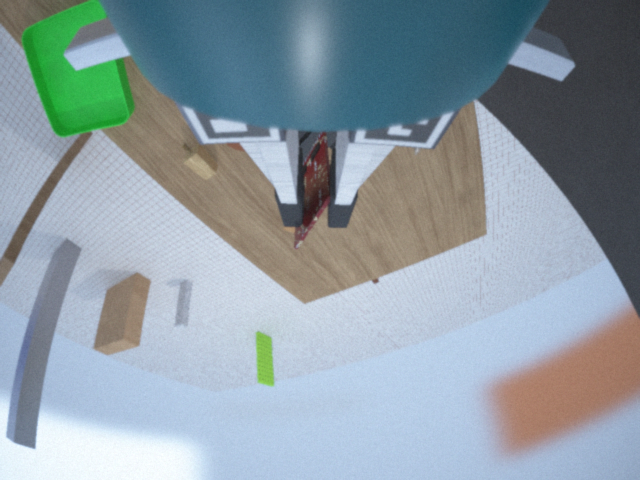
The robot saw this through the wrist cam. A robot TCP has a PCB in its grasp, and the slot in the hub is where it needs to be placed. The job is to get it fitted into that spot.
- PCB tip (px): (311, 151)
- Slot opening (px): (314, 127)
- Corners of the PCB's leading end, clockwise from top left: (323, 128), (325, 129), (300, 172), (297, 171)
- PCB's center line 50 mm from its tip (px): (311, 209)
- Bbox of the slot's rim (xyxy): [295, 108, 333, 146]
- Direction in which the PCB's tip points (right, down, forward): [-0.03, -0.70, 0.72]
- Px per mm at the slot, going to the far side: 1.6
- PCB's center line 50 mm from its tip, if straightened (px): (308, 207)
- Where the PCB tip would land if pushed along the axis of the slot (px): (312, 135)
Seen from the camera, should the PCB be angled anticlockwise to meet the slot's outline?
No
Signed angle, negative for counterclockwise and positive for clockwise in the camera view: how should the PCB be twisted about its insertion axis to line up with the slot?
13°
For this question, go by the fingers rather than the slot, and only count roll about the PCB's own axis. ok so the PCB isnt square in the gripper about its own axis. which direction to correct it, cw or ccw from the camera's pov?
ccw
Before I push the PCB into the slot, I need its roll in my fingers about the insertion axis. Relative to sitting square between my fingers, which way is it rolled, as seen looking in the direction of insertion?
Clockwise
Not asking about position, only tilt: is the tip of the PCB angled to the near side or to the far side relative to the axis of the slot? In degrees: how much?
Near side, 1°
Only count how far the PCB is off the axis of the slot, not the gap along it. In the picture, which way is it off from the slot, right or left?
left
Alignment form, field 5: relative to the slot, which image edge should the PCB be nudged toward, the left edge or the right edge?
Right edge
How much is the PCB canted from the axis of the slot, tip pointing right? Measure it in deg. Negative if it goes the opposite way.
-1
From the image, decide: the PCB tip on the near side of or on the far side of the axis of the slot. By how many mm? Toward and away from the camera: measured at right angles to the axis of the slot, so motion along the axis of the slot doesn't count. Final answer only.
Far side, 5 mm
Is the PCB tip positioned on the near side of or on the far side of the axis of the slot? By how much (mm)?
Far side, 5 mm
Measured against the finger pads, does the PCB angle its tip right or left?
Left
